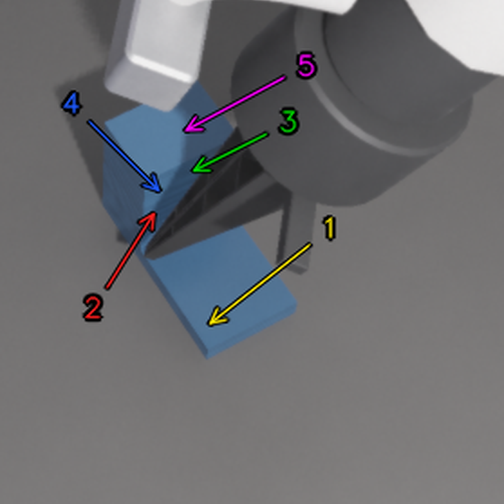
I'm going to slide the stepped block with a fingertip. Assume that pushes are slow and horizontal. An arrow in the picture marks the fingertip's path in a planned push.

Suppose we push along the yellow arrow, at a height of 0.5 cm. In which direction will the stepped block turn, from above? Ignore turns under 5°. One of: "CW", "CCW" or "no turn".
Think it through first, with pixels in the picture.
The push goes from (309, 244) to (210, 323).
In the picture, it goes mostly left.
The center of mass is at (177, 193). Projected to the push's height, it's at (174, 220).
The push's line passes below the center of mass.
Pushing left, below the center of mass, turns it clockwise.
Answer: CW
